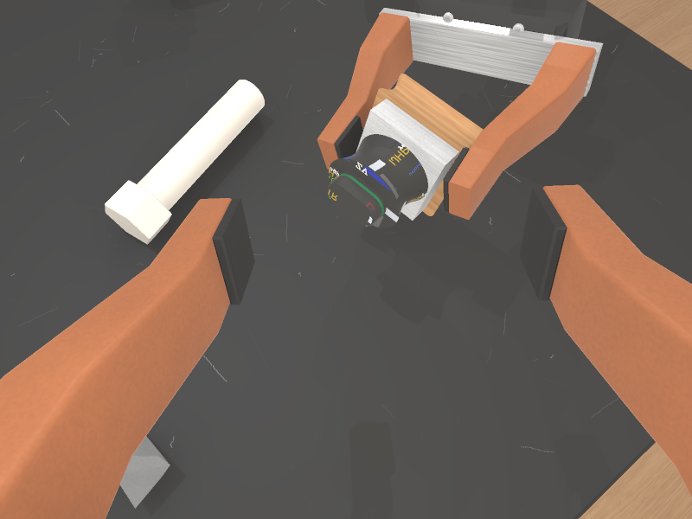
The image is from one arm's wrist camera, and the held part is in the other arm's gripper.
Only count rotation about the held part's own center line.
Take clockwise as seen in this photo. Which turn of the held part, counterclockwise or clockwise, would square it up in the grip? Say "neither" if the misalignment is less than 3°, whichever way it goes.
Counterclockwise

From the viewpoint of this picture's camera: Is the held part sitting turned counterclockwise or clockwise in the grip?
Clockwise

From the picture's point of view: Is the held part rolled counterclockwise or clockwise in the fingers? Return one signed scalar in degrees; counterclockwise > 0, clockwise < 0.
-20.0
